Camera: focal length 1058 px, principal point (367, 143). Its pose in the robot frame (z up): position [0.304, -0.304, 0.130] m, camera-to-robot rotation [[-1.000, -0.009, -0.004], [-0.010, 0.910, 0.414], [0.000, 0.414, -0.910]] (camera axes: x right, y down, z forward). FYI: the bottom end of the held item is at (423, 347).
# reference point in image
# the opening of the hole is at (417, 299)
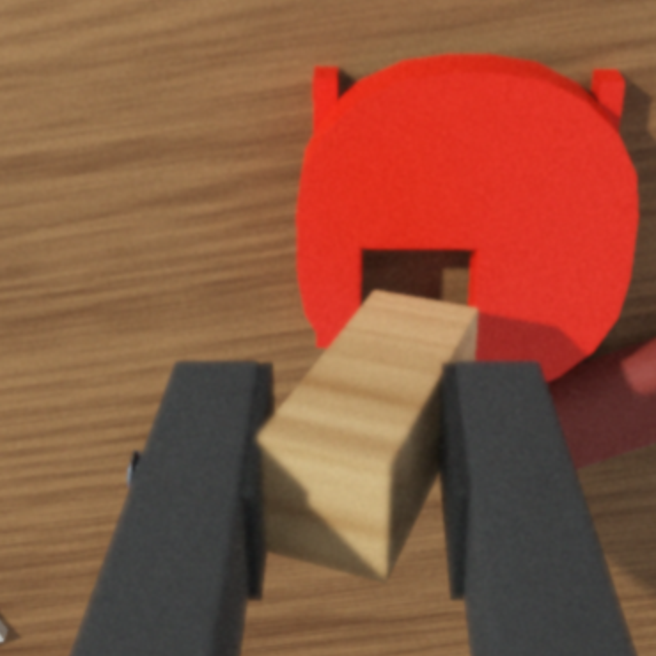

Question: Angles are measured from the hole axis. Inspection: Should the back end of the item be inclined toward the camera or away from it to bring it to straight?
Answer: The back end should be inclined 8.5° away from the camera.

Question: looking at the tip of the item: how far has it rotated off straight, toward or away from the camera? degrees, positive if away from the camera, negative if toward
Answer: +8.5°

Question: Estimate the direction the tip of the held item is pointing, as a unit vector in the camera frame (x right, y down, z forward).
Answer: [0.33, -0.29, 0.90]

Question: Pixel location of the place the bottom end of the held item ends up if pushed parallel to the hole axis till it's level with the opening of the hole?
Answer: (419, 302)

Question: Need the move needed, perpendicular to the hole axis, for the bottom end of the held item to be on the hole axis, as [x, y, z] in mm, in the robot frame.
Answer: [0.3, -0.5, 0.0]

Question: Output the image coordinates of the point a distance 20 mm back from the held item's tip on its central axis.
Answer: (369, 433)

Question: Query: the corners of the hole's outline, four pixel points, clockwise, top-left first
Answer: (361, 249), (477, 250), (471, 347), (360, 346)

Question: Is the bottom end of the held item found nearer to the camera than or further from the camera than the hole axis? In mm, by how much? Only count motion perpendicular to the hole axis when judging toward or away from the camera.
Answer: 0.6 mm further

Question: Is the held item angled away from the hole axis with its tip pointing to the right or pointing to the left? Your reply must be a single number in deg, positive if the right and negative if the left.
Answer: 18.9

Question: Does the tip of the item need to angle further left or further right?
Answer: Further left

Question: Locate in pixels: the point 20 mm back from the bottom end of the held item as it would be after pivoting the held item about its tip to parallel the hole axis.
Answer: (432, 457)

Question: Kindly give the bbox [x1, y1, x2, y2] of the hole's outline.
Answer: [360, 249, 477, 347]

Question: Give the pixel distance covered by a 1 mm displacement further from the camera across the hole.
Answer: 6.4

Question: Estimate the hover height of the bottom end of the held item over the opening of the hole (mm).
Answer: 9.9

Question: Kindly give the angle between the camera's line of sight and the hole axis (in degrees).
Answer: 32.9

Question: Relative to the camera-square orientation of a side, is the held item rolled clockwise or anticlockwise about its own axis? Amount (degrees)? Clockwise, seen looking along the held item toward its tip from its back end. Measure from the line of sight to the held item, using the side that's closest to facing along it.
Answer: 25.9 degrees anticlockwise

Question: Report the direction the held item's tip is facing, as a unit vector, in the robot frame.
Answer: [-0.34, 0.11, -0.94]

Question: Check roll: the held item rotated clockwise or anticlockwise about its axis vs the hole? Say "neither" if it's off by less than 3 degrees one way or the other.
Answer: neither

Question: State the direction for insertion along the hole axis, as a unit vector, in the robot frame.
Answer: [0.00, 0.00, -1.00]

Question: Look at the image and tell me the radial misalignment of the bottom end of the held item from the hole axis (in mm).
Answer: 0.6

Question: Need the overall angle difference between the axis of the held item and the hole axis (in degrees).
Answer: 20.7
